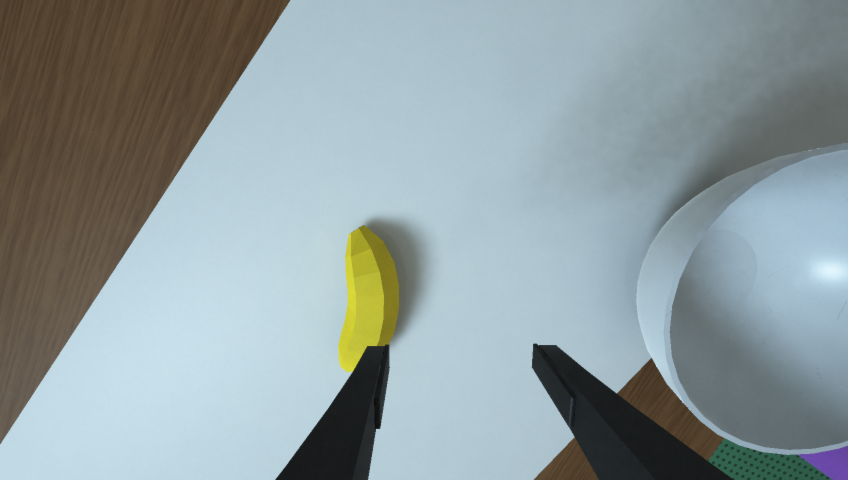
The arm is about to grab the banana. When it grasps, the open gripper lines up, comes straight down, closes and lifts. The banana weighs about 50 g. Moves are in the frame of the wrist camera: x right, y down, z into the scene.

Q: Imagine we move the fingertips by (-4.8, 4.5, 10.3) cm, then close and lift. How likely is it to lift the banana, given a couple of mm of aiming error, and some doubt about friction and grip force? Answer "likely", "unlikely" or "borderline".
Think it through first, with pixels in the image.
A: Open fingertips: (333, 368) and (408, 368)
Their height above the table: 1.4 cm
Way in: clear.
The fingers overlap it by 0.9 cm from their tips.
They meet a corner or a slope.
That's too steep for friction to hold.
Answer: unlikely

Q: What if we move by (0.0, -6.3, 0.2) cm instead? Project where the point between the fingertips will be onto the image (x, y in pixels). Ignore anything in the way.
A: (460, 177)

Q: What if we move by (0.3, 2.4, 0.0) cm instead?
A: (469, 424)

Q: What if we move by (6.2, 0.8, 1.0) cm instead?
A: (620, 367)

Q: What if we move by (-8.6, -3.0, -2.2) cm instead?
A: (165, 276)

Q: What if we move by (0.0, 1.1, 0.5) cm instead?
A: (459, 382)

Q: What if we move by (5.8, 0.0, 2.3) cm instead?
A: (593, 335)

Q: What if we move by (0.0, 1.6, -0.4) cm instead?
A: (462, 407)
